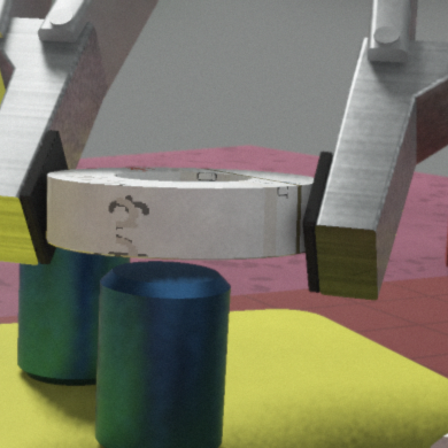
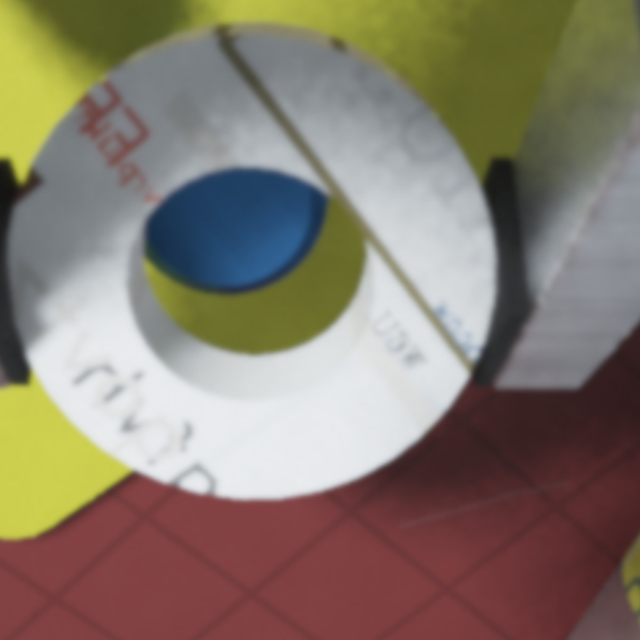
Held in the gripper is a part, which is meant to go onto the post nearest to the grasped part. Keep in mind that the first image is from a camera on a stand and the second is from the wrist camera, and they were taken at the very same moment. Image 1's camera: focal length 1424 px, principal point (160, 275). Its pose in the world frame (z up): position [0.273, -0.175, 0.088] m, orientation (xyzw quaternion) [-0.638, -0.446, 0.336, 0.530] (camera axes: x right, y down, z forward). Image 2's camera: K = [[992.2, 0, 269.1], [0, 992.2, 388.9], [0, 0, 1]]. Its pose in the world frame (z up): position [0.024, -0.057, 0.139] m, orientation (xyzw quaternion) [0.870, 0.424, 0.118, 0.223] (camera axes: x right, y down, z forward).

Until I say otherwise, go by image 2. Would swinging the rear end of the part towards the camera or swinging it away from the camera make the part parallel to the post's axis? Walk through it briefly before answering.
If it were straight, the part would be seen about 21° from end-on
It's seen about 18° from end-on
Its rear end leans 21 - 18 = 3° towards the camera, so its leading end points away from the camera
Final answer: away

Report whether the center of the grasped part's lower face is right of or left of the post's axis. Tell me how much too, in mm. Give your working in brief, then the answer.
Leading end at (254, 253), post at (224, 206)
Gap along the axis ≈ 6.1 mm
Pushed straight on, it lands at (254, 233)
Its miss has a component of 31.2 px right
Scale that way ≈ 9.18 px/mm
Offset = 31.2 / 9.18 = 3.4 mm
Final answer: 3.4 mm right

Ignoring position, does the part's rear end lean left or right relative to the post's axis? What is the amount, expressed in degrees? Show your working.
Leading end at (254, 253)
10 mm back along its center line: (250, 285)
If it were straight, that would be at (254, 291)
The difference has a component of 4.7 px left
At about 10.47 px/mm, that's 4.7 / 10.47 = 0.4 mm
Its rear end leans asin(0.4 / 10) = 2° that way, so its leading end points right
Final answer: 2° left

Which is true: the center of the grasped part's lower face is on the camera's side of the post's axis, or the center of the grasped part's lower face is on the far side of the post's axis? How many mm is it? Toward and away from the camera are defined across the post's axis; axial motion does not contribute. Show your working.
Image 2: leading end at (254, 253), post at (224, 206)
Image 1: leading end at (181, 242), post at (166, 272)
Let g be the gap along the axis, d the offset away from image 2's camera, and s the offset to the right in image 2
s ≈ 3.4 mm
In image 2 it looks 4.6 mm out along the axis: 0.32 g + 0.95 d - 0.05 s = 4.6
In image 1 it looks 5.2 mm out along the axis: 0.98 g - 0.2 d - 0.06 s = 5.2
Solving: g = 6.1 mm, d = 3.0 mm
Final answer: 3.0 mm to the far side
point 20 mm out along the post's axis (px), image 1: (171, 157)
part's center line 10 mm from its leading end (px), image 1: (182, 184)
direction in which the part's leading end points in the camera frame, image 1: [-0.02, 0.99, 0.14]
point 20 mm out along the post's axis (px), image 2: (218, 277)
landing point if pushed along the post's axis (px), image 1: (179, 277)

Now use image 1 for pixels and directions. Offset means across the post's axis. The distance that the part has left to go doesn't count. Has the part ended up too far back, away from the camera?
No

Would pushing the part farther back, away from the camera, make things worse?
No

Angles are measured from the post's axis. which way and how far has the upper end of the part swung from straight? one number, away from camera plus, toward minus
+4°

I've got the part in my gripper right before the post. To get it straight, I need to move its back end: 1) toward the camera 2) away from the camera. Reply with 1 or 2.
1
